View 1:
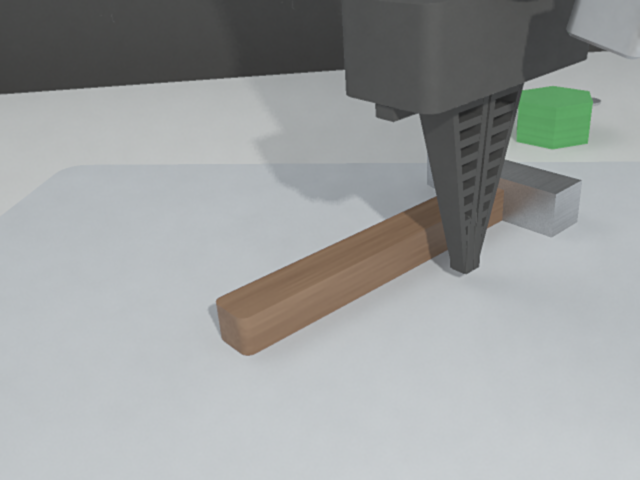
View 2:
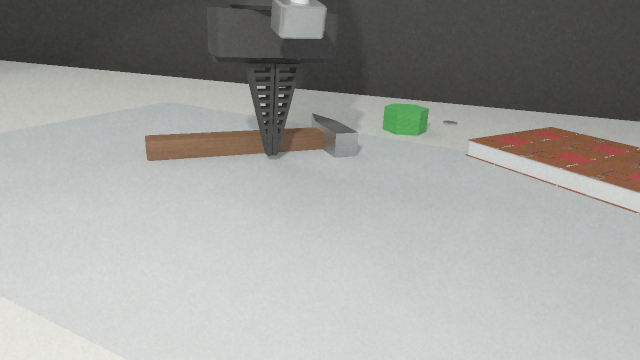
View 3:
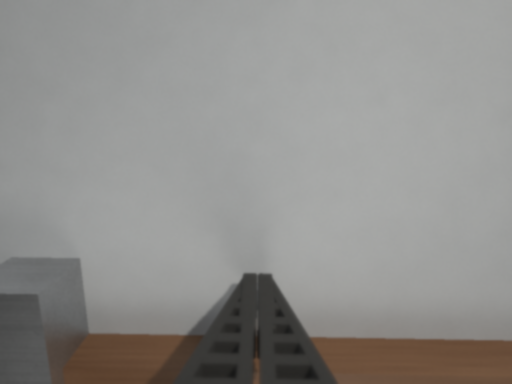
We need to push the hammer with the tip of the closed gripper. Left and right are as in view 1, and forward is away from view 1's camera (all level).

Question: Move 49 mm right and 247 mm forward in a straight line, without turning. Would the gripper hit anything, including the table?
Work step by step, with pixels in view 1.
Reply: Path of the gripper's tip: (464, 267) to (468, 109)
Height above the table: 6 mm to 6 mm
After 31 mm, a finger hits the hammer at (452, 215).
Answer: Yes.
